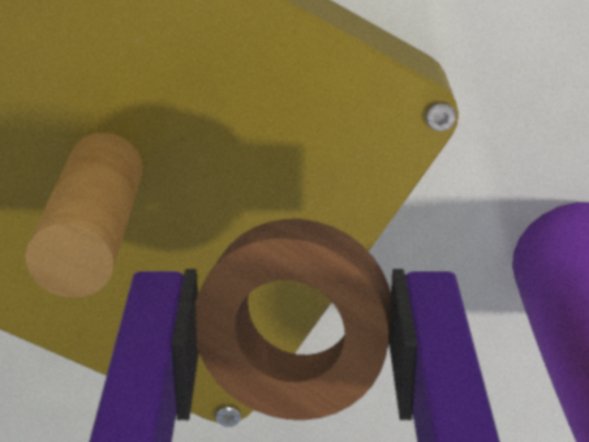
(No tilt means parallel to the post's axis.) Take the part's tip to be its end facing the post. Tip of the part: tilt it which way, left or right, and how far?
12° to the left

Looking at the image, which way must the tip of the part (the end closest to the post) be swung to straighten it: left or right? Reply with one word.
left

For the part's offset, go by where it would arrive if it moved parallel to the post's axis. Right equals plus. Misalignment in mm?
43.3 mm

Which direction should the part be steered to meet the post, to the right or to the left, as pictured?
It should be steered to the left.

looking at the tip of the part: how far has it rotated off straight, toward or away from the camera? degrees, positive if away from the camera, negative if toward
+9°

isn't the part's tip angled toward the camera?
no
